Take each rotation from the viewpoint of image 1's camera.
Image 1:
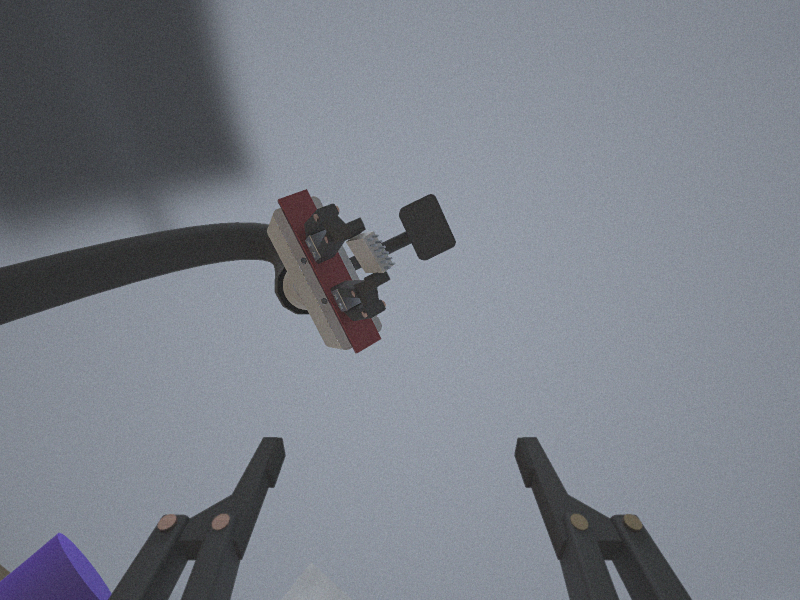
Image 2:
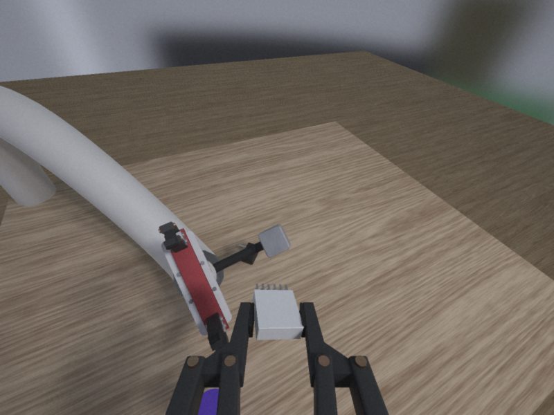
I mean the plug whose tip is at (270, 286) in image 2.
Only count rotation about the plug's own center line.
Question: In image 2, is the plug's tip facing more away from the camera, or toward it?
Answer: Away

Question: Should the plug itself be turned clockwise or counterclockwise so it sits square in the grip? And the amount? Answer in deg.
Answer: 10 degrees clockwise
